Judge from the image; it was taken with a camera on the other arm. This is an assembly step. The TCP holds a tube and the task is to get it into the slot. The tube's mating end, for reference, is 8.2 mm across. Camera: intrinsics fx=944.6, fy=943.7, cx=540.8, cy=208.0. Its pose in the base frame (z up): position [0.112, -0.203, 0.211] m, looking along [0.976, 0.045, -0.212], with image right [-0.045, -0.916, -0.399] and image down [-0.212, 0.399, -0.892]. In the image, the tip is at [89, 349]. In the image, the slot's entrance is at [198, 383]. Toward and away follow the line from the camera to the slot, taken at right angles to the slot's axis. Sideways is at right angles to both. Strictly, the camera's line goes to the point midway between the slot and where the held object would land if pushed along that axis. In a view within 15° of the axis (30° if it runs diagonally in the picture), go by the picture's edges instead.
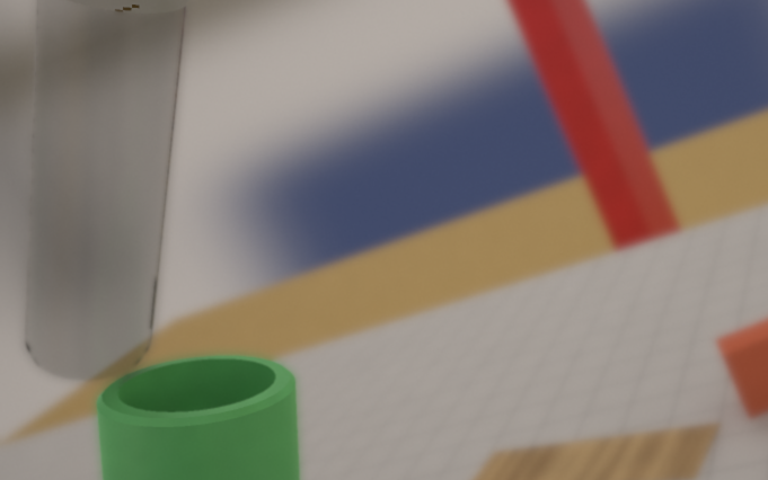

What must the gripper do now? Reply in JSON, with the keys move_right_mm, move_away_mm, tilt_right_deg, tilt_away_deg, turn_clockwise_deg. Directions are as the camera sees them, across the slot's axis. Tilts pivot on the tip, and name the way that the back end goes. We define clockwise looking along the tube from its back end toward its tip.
{"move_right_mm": 6.8, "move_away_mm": -6.0, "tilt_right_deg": -7, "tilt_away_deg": 19, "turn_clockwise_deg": 0}

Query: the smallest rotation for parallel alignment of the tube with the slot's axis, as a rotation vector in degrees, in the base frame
[-14, 14, 7]

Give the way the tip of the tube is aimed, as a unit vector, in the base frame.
[0.23, 0.60, -0.77]

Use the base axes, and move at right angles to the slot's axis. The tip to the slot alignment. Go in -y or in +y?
-y

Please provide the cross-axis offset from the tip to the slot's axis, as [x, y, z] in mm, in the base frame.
[-3.2, -7.8, -3.3]

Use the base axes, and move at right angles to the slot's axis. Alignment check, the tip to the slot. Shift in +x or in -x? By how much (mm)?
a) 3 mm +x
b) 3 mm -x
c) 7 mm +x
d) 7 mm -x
b

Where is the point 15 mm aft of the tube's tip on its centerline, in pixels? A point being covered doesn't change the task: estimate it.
[102, 158]

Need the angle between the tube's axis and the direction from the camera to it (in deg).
54 deg

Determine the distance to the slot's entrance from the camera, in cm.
6.9 cm

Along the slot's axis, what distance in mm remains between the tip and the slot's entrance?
1 mm

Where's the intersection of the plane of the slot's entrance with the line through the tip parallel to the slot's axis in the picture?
[90, 368]

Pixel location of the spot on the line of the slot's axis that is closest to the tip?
[197, 363]

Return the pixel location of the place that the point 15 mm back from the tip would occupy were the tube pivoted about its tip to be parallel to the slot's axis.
[71, 137]
